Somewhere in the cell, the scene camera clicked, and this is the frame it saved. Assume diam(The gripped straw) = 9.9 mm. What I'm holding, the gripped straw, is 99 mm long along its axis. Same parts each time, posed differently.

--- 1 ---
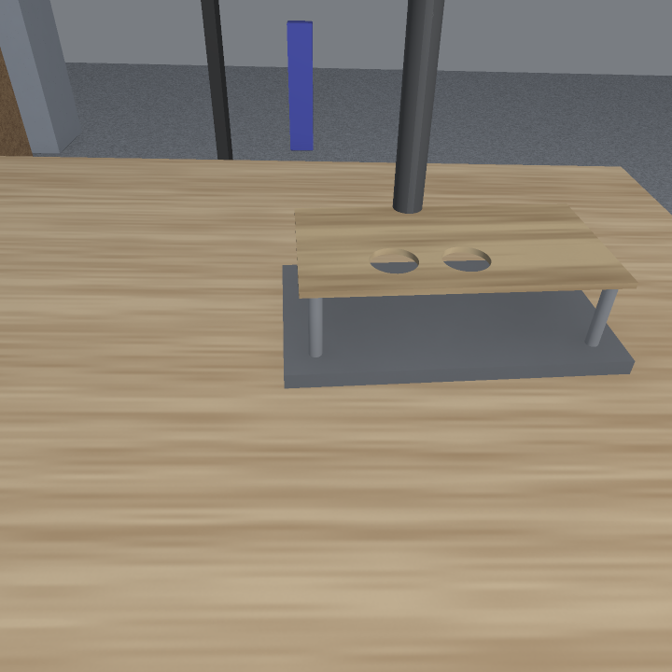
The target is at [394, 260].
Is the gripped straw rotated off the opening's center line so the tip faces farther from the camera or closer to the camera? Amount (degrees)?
0°
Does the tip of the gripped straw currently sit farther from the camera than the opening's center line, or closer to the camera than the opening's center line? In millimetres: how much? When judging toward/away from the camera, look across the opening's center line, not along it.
2.9 mm farther
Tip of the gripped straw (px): [407, 207]

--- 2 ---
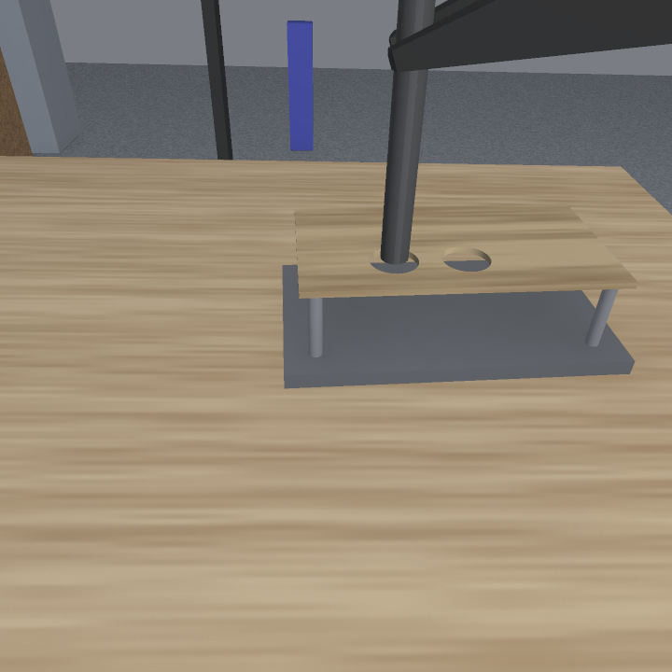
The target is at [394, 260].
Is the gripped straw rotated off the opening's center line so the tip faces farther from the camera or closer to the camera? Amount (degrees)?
0°
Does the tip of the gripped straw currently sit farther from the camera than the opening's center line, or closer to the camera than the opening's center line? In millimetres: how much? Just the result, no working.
0.0 mm
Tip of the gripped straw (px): [394, 257]

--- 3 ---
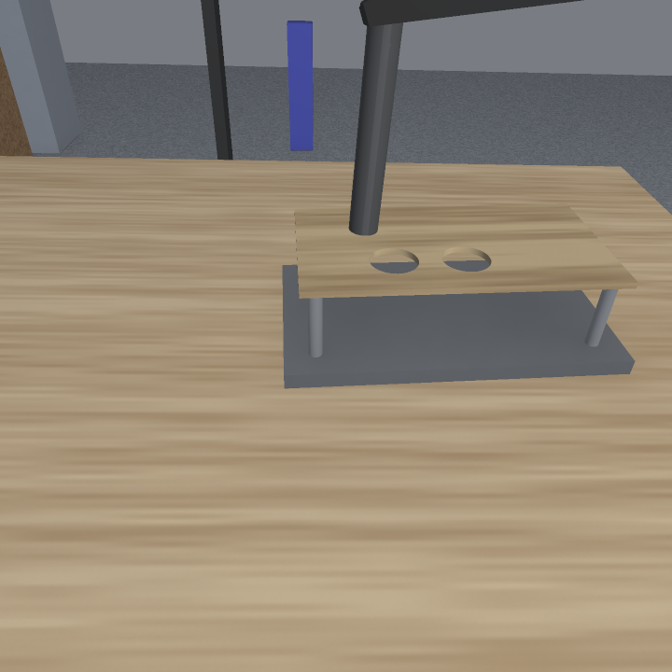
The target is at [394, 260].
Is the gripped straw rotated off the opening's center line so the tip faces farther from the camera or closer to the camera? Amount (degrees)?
0°
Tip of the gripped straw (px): [363, 228]

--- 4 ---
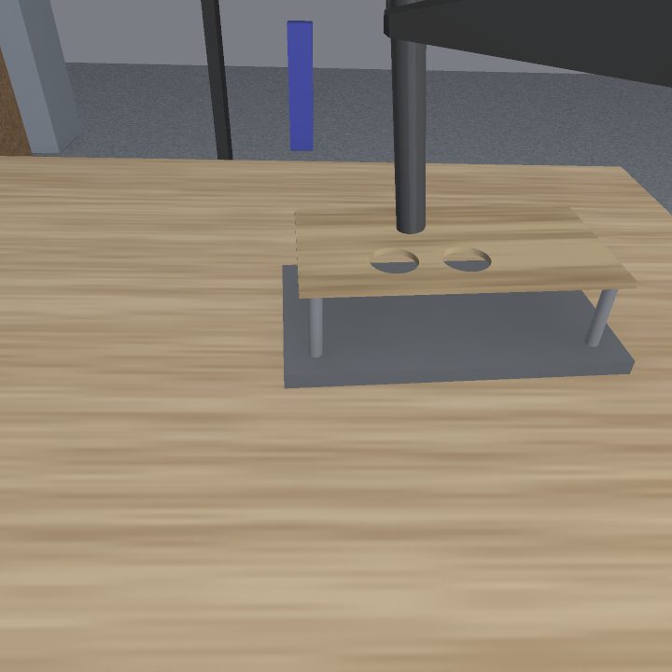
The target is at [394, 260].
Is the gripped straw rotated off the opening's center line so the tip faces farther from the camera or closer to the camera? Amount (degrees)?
2° farther
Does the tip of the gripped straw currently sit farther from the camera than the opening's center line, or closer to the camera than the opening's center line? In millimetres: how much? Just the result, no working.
3.6 mm farther
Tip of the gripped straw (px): [410, 226]

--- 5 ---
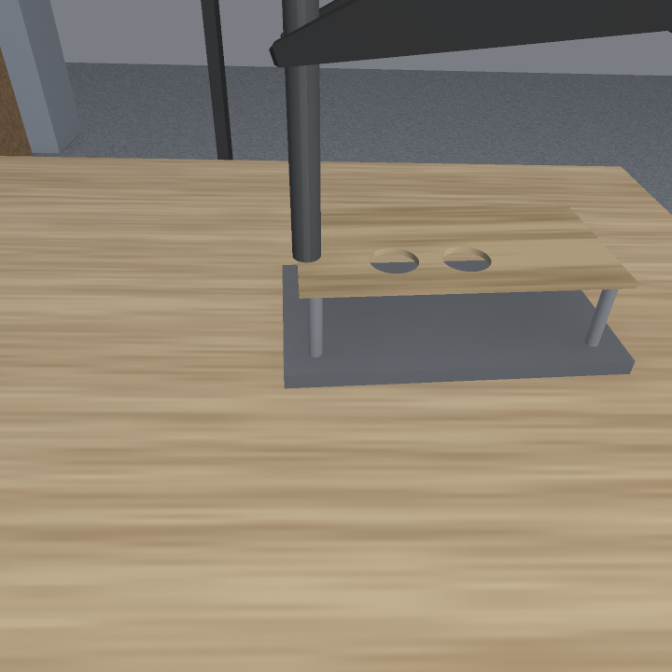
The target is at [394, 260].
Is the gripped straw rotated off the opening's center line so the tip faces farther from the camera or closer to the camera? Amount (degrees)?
1° farther
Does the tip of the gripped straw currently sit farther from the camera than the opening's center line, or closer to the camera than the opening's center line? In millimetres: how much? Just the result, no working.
2.3 mm closer
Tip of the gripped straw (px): [306, 255]

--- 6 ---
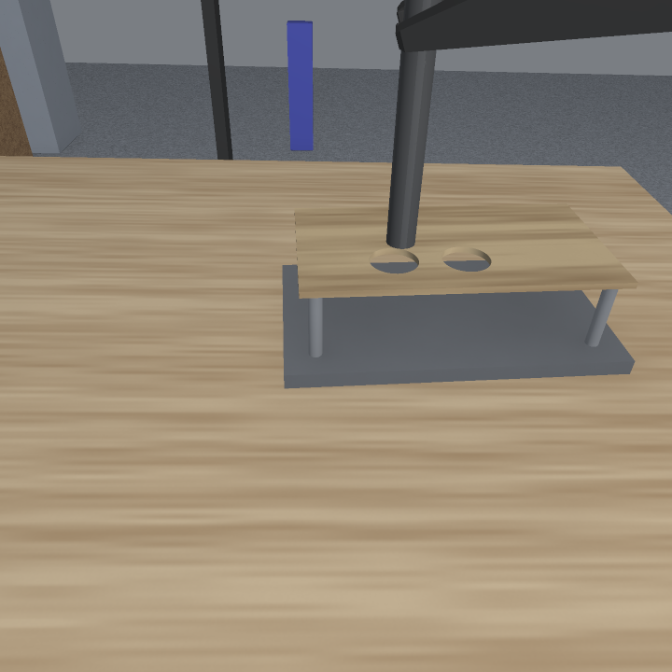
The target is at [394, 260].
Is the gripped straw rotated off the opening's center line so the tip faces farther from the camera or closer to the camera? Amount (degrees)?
0°
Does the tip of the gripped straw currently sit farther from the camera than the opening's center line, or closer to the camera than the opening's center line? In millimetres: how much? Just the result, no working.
0.3 mm closer
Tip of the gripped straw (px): [400, 241]

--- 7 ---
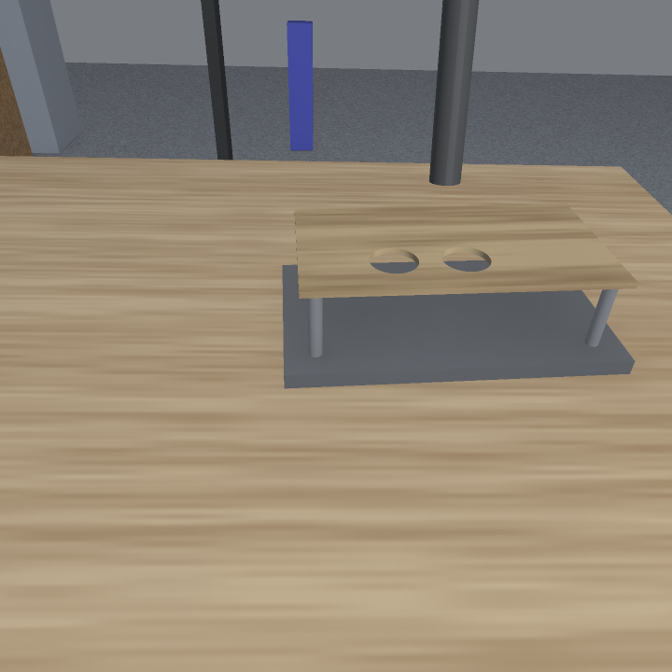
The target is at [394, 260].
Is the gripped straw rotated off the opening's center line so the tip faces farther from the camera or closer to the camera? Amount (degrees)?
7° closer
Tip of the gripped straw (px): [444, 181]
